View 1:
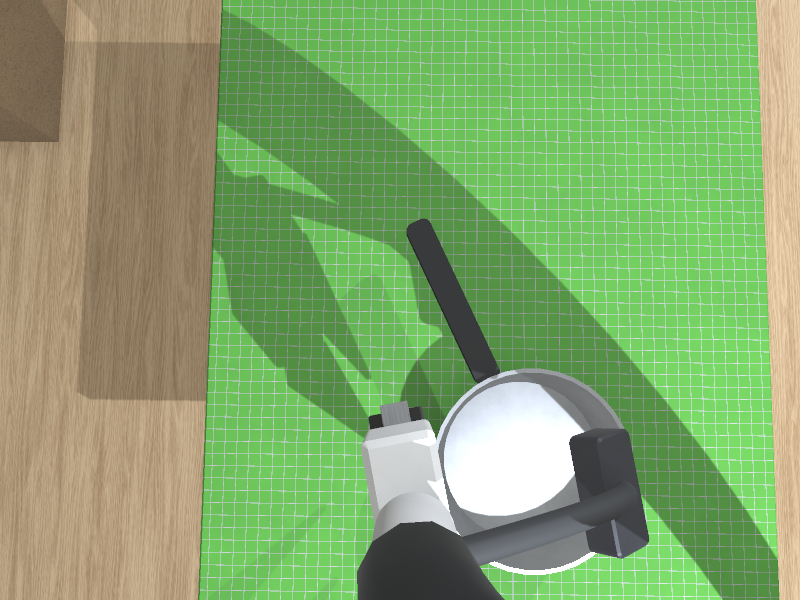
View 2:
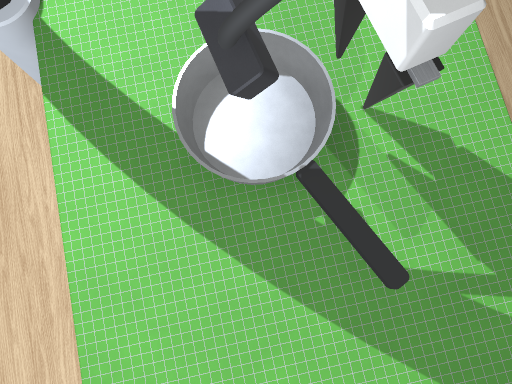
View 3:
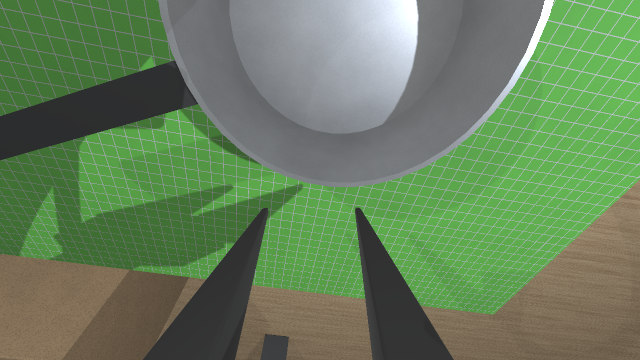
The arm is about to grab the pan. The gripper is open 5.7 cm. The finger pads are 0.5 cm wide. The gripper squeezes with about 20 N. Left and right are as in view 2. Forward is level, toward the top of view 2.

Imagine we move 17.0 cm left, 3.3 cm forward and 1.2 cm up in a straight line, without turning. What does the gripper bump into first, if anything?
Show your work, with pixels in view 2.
Path of the gripper's tip: (351, 82) to (182, 45)
Height above the table: 5.9 cm to 7.1 cm
Nothing is in the way.
Answer: Nothing
